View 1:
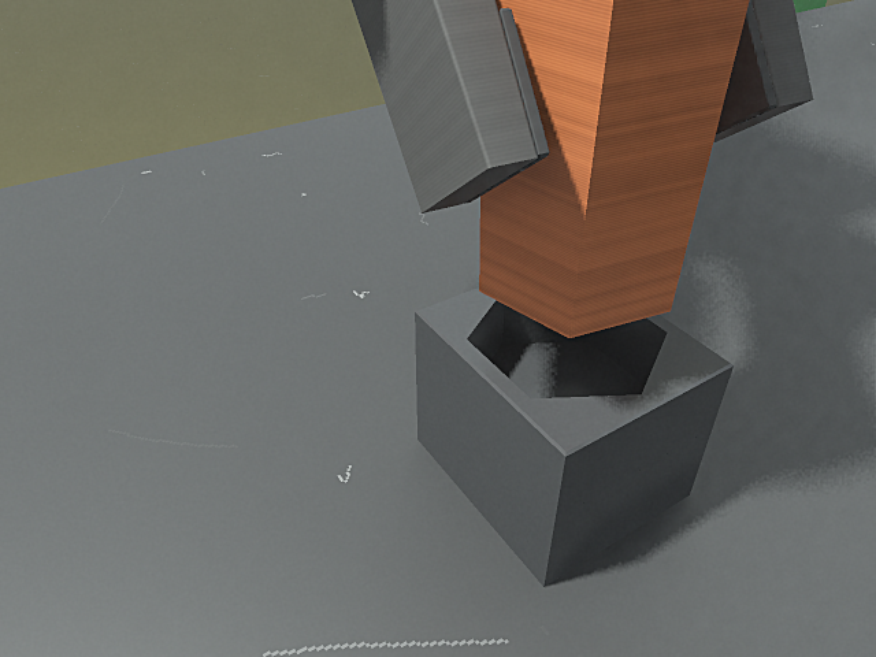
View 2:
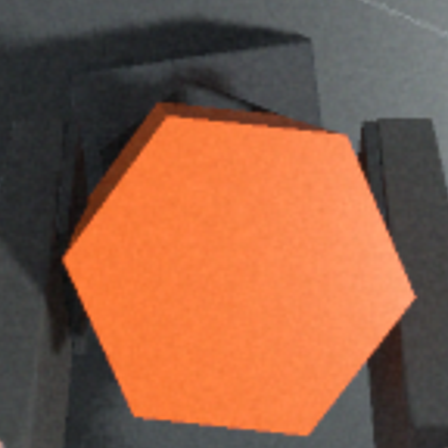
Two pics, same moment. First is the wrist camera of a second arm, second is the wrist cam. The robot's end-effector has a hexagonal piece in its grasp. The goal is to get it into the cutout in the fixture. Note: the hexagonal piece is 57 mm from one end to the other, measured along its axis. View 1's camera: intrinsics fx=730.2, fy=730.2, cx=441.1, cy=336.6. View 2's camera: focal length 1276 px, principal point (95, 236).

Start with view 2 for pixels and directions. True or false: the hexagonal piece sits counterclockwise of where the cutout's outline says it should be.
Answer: True.
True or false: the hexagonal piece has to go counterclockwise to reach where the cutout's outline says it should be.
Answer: False.
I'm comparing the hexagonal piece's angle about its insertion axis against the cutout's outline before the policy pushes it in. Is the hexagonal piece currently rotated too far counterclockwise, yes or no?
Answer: Yes.
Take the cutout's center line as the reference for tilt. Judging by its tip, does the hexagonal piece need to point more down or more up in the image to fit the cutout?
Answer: up
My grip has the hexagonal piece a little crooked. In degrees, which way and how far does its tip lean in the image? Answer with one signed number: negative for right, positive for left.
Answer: 4°
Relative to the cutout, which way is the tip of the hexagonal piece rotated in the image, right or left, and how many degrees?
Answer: Left, 4 degrees
